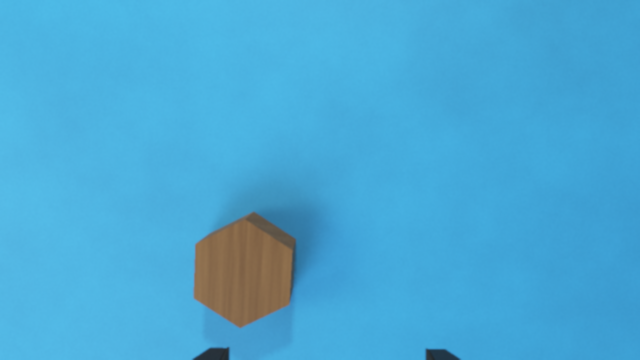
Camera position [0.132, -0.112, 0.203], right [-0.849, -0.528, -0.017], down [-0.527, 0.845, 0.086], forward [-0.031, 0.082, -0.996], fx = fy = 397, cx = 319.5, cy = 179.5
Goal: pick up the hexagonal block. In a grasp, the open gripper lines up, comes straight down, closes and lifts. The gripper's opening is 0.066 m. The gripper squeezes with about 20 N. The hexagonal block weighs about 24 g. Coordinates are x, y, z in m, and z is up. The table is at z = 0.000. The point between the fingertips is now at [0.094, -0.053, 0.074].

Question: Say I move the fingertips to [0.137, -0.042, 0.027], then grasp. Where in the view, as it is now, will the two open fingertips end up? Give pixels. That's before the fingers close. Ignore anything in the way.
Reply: [164, 270] and [308, 270]

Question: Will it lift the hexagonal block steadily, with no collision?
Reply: No.

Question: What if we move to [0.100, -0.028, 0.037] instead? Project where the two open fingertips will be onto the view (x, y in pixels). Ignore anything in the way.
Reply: [210, 348] and [361, 348]

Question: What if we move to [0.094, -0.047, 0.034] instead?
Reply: [244, 317] and [395, 318]

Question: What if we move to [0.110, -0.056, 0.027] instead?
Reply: [230, 275] and [375, 276]
